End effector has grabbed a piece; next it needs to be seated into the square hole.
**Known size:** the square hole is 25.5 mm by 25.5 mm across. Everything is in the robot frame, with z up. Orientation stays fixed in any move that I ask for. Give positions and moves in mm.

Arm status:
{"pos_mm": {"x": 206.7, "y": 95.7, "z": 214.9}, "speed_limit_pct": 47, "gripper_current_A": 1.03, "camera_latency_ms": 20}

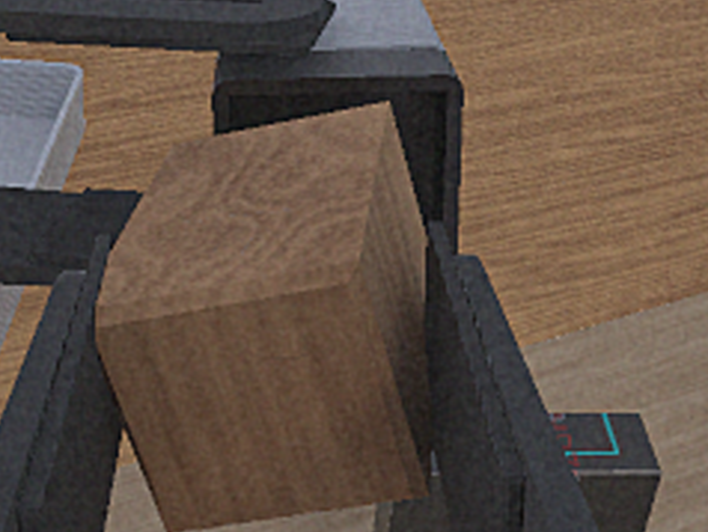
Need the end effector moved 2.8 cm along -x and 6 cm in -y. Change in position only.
{"x": -28.0, "y": -60.0, "z": 0.0}
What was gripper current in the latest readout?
1.03 A
